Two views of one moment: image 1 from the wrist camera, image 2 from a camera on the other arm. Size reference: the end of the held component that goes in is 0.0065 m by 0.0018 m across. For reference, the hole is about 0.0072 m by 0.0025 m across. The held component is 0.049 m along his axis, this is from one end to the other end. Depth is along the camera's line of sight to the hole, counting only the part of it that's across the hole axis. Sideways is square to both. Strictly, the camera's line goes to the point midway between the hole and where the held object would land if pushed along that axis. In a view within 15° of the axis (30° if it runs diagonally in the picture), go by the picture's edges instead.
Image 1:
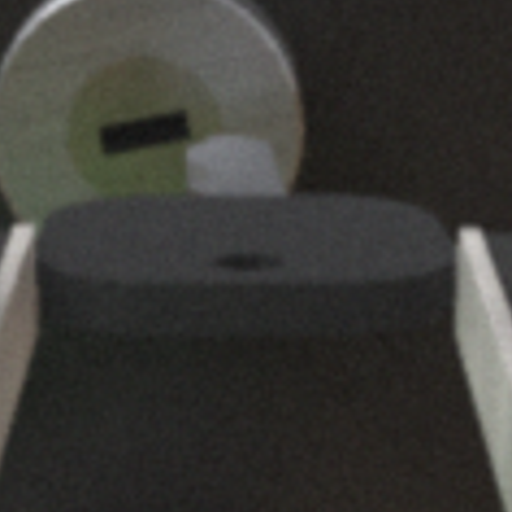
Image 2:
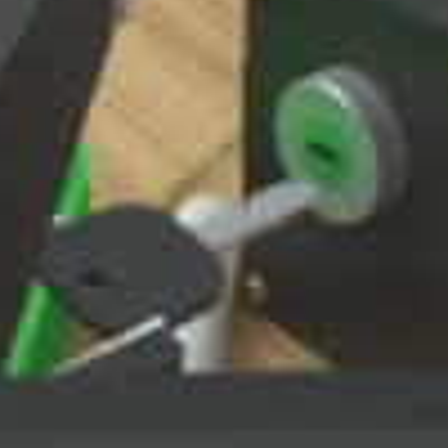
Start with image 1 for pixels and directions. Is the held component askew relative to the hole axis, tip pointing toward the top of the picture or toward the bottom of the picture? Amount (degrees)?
4° down
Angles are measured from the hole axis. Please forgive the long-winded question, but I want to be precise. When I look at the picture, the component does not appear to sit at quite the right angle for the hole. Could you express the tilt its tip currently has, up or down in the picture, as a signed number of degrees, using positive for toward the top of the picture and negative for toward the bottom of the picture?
-4°
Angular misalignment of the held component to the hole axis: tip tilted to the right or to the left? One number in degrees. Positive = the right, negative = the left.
-3
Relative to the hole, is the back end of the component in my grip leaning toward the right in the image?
Yes
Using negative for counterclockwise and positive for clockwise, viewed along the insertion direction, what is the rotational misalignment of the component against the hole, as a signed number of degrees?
+12°
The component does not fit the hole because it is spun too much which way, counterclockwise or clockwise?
clockwise
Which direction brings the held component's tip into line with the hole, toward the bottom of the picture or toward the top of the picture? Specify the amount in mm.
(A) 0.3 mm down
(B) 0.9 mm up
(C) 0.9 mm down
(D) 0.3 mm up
C
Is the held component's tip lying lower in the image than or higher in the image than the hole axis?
higher
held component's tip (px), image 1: [223, 147]
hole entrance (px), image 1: [144, 133]
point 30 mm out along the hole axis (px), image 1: [121, 242]
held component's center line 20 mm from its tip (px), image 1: [233, 200]
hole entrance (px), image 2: [323, 152]
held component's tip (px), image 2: [310, 187]
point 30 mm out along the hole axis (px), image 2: [180, 218]
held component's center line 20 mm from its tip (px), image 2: [218, 229]
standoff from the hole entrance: 8.8 mm
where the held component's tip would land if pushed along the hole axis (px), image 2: [350, 168]
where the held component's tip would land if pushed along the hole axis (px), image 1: [225, 120]
